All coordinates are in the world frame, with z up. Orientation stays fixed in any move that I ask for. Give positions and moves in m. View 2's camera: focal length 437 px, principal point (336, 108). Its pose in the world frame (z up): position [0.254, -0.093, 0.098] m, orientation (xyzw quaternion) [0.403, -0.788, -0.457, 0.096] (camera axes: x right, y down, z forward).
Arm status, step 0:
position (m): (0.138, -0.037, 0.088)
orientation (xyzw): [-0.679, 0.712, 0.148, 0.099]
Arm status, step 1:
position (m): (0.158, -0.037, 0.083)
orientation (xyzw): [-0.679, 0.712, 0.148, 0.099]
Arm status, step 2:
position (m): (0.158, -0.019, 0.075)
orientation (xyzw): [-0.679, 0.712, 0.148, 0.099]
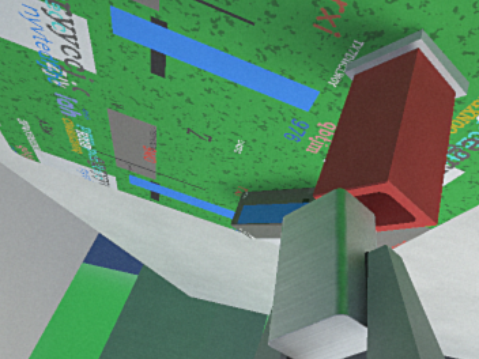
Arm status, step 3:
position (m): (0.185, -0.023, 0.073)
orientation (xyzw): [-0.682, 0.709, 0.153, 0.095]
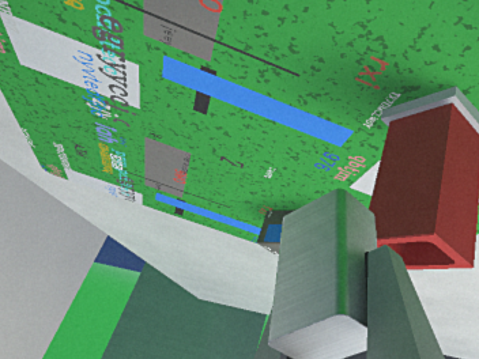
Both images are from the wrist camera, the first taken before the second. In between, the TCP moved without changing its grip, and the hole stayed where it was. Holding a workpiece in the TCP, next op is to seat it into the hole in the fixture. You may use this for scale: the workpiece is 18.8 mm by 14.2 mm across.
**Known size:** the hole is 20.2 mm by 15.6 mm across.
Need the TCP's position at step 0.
(0.138, -0.037, 0.088)

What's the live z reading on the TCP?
0.073 m

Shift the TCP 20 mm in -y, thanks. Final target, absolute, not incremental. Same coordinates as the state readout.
(0.185, -0.043, 0.073)
